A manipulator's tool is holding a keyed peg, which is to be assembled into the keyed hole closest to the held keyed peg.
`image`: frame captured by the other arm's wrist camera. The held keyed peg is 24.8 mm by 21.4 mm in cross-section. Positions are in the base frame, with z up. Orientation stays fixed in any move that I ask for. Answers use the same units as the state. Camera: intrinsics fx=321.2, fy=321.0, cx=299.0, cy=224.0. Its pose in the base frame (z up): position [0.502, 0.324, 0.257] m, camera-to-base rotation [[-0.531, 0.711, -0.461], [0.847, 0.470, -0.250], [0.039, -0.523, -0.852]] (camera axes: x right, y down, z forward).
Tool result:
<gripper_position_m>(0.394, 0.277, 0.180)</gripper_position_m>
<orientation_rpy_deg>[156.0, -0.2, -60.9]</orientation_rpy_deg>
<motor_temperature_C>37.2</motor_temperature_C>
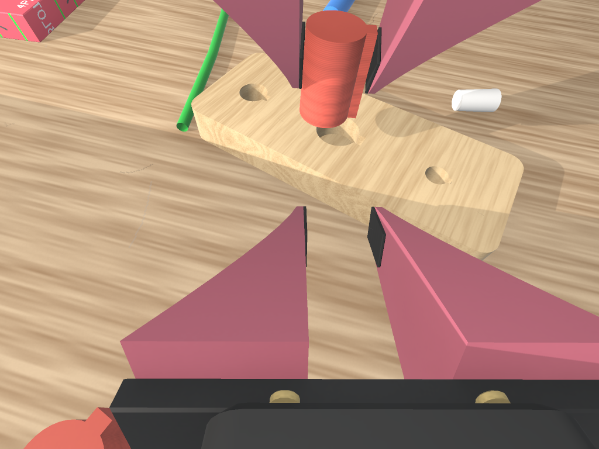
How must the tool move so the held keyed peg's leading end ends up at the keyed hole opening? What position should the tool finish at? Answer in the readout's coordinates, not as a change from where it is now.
(0.380, 0.280, 0.160)

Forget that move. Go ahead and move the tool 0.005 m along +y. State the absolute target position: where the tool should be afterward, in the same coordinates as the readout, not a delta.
(0.394, 0.282, 0.180)
